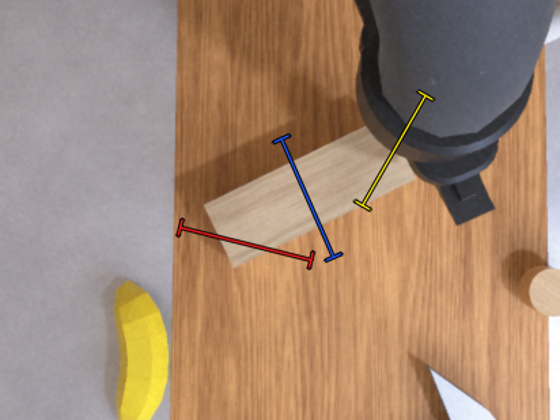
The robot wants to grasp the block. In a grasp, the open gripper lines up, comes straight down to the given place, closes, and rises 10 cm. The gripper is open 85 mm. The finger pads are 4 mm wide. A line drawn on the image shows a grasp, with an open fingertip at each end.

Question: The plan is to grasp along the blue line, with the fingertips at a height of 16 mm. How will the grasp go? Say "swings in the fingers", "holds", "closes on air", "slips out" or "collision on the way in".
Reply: holds
